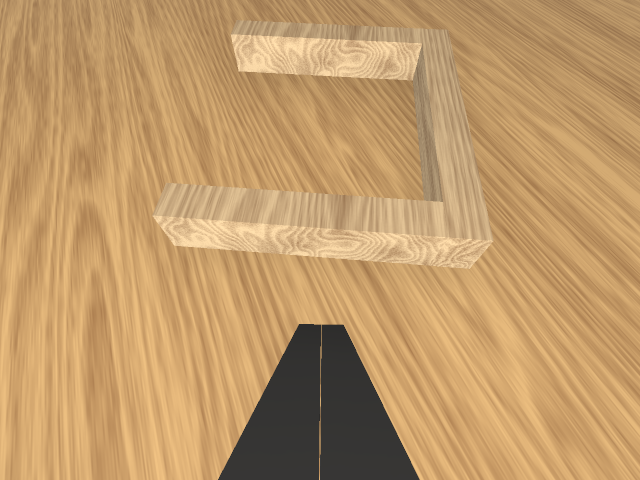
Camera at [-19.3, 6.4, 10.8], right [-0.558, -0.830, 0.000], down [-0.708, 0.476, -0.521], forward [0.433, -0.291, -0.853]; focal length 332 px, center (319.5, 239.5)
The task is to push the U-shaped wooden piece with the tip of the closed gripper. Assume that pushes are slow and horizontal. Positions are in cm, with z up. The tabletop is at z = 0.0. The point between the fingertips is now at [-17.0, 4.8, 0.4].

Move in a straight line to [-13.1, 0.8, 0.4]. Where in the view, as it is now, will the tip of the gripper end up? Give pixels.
[350, 199]

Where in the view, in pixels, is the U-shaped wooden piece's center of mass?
[365, 123]

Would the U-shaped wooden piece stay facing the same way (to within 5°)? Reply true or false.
true
